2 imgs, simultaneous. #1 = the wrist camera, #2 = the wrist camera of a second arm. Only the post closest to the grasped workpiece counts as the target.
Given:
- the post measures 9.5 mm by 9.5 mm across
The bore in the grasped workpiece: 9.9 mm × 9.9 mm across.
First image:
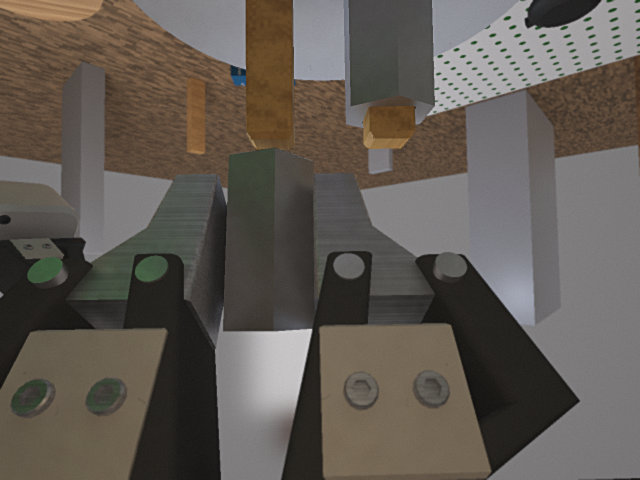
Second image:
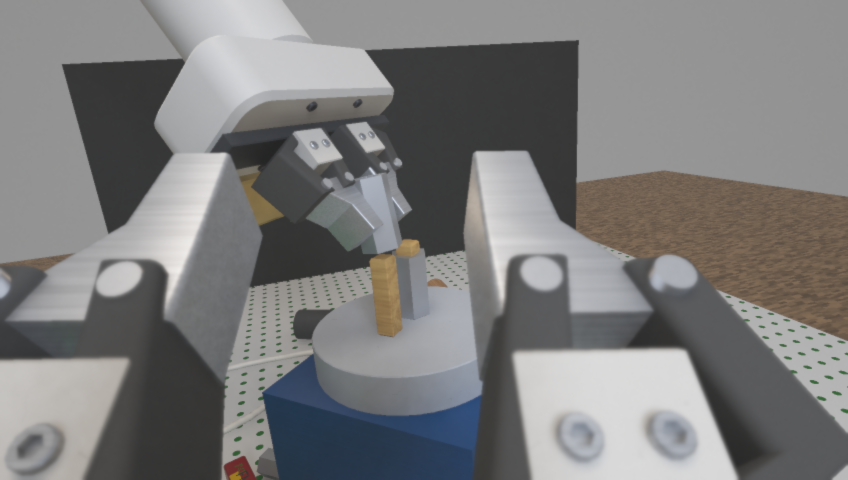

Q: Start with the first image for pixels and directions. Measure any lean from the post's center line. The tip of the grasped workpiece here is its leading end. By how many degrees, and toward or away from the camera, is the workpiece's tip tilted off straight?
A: 9 degrees, away from the camera.

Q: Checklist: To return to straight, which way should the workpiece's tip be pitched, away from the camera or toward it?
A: The tip should be pitched 9° toward the camera.

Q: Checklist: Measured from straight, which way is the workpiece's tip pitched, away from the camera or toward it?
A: The tip is pitched 9° away from the camera.

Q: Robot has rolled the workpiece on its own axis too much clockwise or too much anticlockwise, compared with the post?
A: clockwise

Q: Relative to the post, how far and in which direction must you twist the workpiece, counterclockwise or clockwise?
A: Twist it 12° counterclockwise.

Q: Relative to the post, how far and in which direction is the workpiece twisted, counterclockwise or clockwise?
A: It's twisted 12° clockwise.

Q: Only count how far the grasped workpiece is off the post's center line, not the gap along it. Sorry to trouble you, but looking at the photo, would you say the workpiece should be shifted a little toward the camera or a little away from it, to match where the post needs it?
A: toward

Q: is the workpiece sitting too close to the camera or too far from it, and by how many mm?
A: too far from the camera, 1.3 mm

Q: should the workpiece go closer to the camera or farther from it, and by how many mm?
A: closer to the camera, 1.3 mm
